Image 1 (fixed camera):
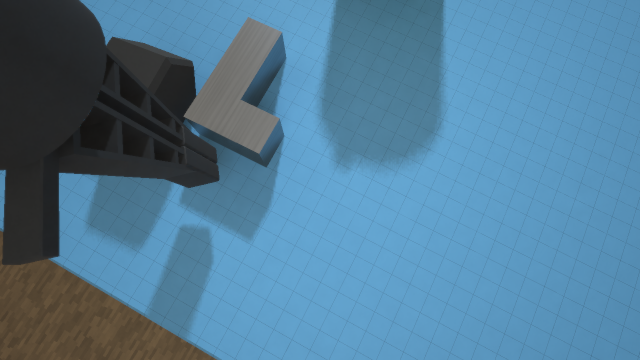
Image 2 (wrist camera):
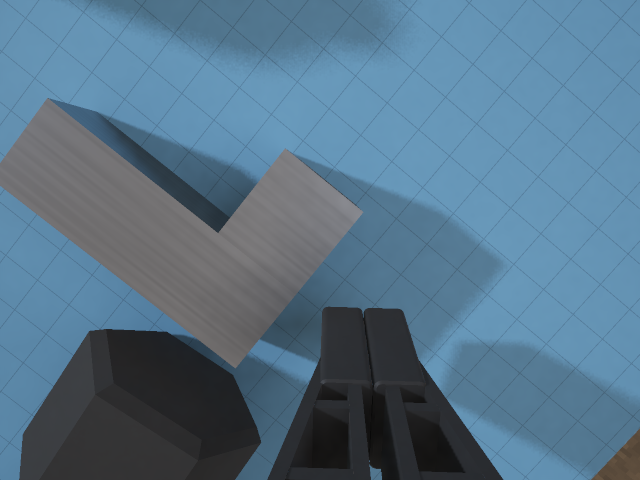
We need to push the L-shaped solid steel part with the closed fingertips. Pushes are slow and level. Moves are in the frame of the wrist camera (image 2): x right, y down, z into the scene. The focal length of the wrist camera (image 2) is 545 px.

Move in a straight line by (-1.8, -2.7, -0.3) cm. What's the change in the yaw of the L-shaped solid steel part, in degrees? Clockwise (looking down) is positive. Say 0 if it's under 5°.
-18

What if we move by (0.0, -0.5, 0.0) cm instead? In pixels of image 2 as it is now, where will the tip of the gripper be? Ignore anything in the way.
(361, 324)

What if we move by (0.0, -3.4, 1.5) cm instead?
(358, 216)
